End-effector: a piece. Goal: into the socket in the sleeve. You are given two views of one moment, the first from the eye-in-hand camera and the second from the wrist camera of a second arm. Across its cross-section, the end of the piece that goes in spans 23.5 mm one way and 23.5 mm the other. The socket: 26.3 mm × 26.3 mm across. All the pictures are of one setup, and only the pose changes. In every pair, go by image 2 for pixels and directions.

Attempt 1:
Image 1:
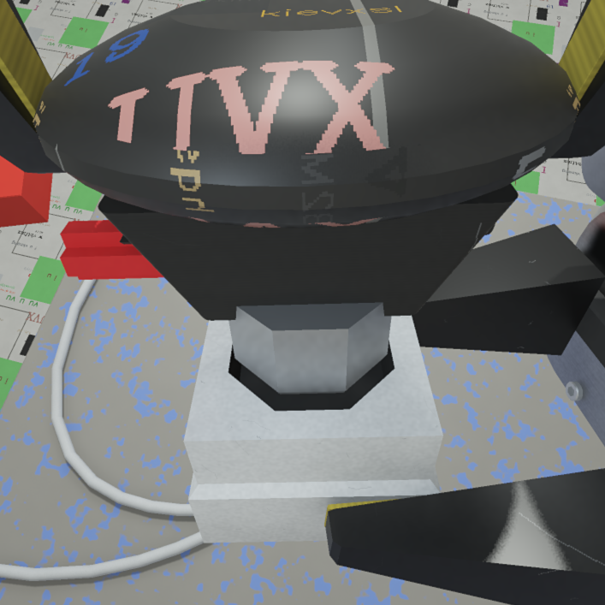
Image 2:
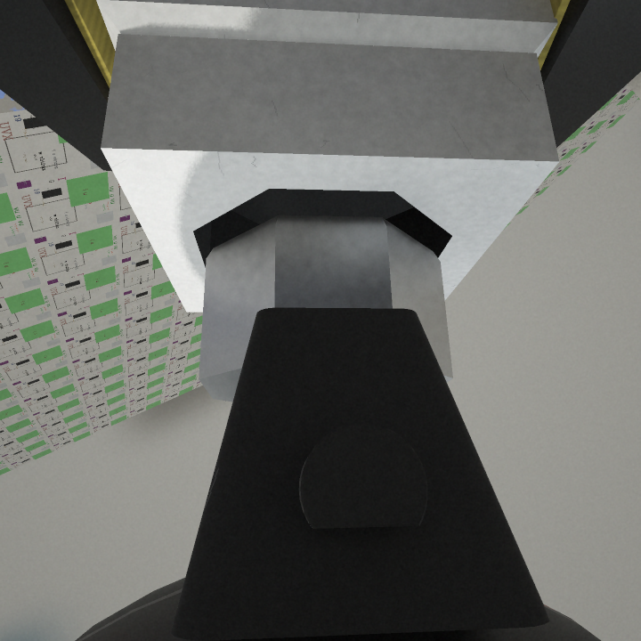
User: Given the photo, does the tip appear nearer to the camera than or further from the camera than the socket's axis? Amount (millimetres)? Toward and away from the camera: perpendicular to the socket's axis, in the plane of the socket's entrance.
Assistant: 0.0 mm
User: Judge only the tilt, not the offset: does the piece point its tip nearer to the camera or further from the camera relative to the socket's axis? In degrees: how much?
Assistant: 0°
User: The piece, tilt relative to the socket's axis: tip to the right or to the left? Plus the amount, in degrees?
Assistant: 0°

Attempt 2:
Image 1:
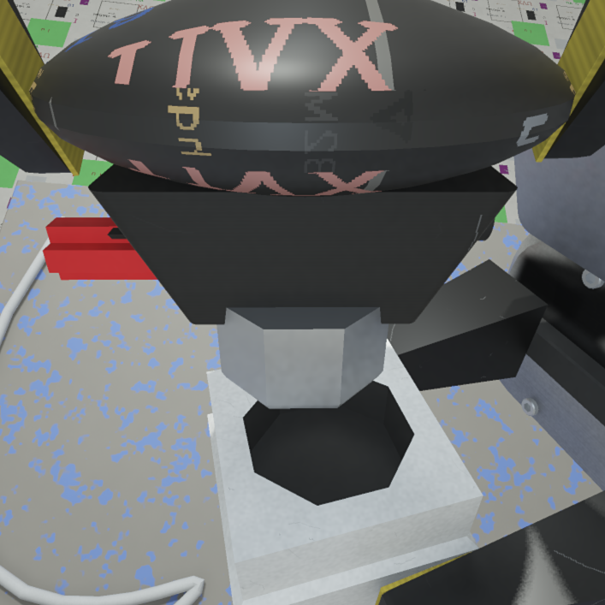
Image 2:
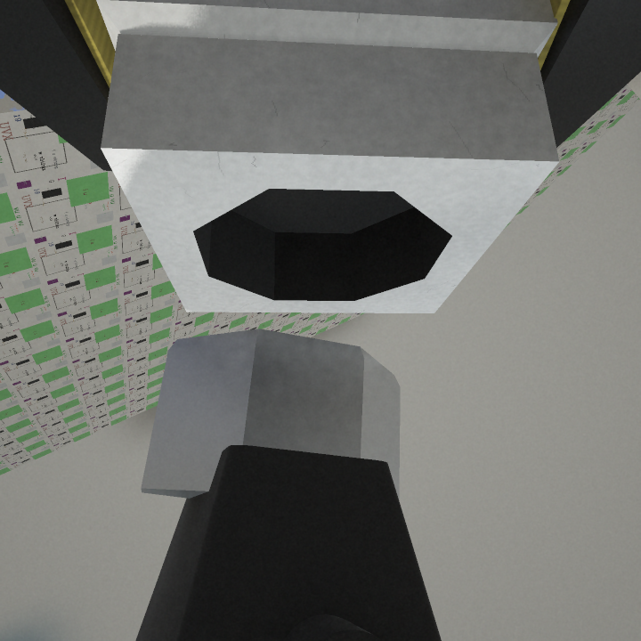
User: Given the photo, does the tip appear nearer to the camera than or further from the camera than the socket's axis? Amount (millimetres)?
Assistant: further, 2.7 mm
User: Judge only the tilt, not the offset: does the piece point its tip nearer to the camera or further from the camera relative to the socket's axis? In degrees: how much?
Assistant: further, 3°
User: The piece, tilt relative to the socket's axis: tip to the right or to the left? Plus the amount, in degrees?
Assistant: right, 5°

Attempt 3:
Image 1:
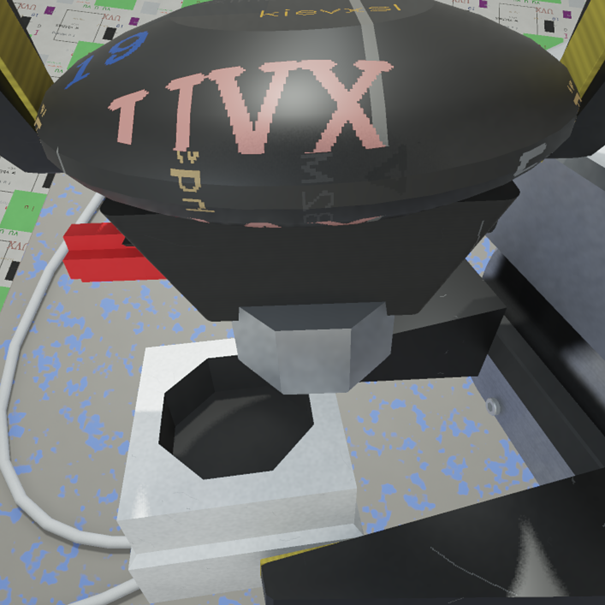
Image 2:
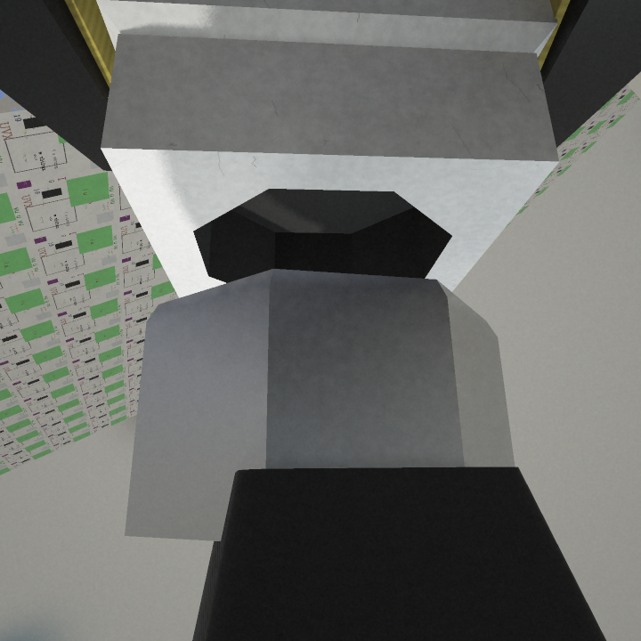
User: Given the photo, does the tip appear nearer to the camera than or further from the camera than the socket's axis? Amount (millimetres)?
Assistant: nearer, 14.3 mm
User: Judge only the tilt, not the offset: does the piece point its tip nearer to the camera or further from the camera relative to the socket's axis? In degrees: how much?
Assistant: nearer, 1°
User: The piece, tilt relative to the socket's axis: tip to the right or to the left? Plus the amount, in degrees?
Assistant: 0°

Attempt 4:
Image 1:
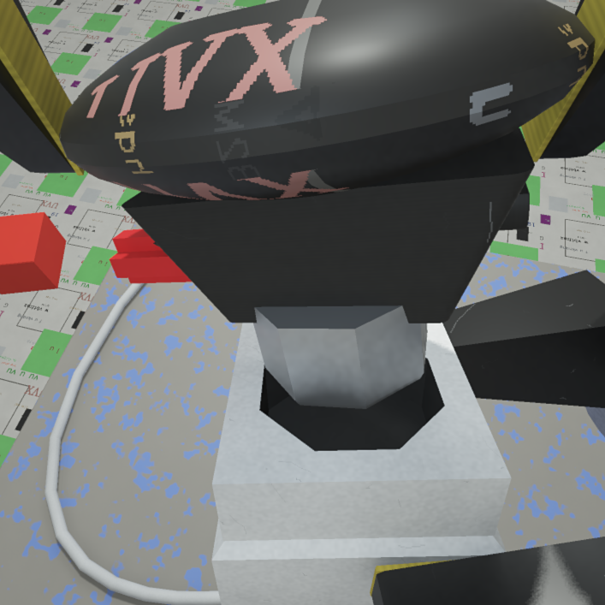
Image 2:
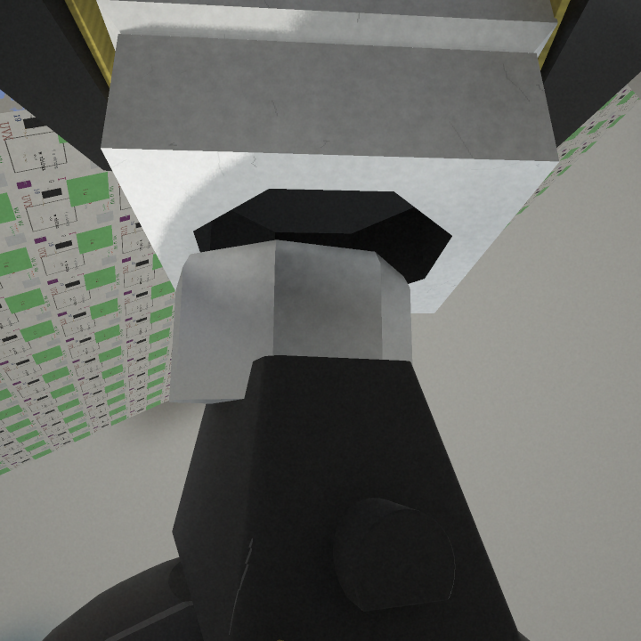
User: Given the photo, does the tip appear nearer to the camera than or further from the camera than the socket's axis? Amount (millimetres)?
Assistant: nearer, 0.2 mm
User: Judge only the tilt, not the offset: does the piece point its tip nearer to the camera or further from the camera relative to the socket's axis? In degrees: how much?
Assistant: nearer, 8°
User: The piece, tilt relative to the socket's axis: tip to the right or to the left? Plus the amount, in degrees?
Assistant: right, 1°
